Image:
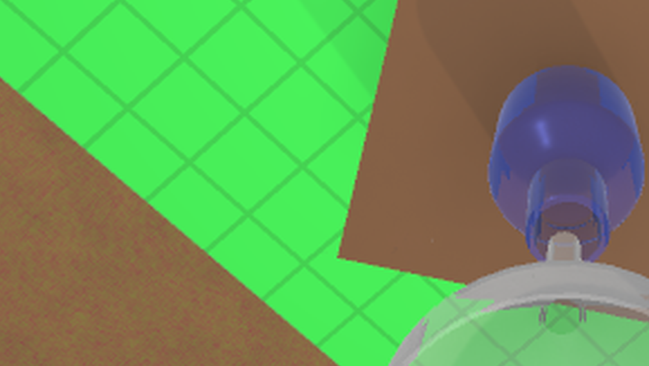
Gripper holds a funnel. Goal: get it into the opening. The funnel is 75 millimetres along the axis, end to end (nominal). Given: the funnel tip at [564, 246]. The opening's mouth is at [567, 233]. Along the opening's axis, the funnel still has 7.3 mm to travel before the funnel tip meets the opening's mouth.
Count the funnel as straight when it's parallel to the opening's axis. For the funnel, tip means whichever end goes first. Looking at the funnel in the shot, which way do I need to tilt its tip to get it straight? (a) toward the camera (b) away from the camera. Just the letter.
a
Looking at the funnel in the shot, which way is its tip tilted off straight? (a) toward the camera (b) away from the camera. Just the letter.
b
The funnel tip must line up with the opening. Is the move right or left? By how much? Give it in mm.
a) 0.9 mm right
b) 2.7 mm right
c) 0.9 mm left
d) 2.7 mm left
a
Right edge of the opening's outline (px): [602, 232]
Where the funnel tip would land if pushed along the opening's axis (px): [564, 231]
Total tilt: 3°
